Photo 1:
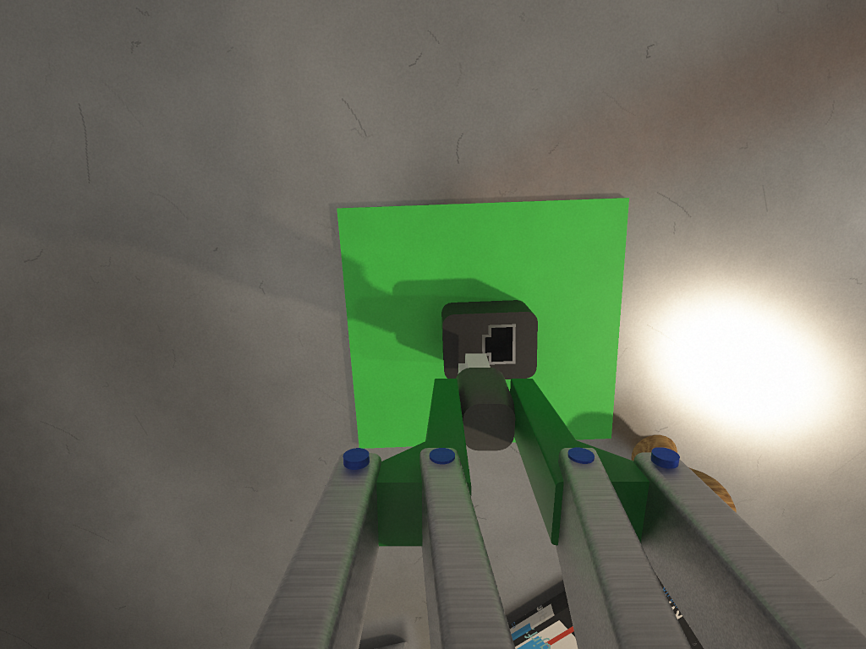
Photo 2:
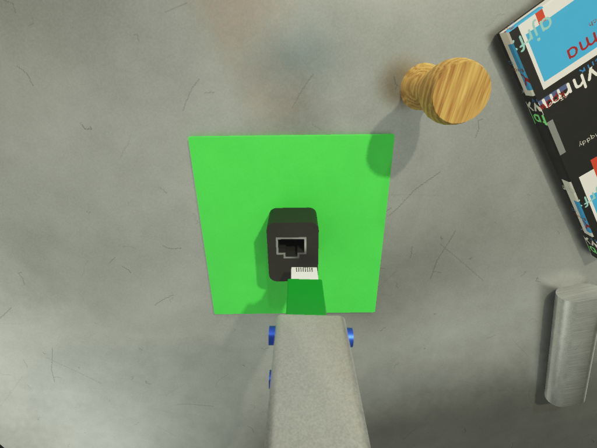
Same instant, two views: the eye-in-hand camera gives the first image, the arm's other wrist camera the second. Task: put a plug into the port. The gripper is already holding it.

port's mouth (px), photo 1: (502, 344)
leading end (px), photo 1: (475, 370)
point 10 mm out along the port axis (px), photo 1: (506, 354)
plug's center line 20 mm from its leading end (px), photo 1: (481, 397)
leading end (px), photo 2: (303, 273)
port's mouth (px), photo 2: (291, 245)
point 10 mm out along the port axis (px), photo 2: (290, 256)
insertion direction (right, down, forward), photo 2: [-0.01, -0.43, 0.90]
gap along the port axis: 8 mm
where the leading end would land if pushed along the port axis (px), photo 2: (303, 263)
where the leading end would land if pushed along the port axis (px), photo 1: (472, 361)
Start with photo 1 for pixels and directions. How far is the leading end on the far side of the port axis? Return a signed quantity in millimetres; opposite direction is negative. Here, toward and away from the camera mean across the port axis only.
+2
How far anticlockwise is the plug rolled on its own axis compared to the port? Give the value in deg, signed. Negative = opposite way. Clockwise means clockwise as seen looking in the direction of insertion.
-2
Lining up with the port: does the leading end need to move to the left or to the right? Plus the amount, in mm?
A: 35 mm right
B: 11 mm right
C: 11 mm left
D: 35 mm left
B
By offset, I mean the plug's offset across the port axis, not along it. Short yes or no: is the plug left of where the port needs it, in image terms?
Yes
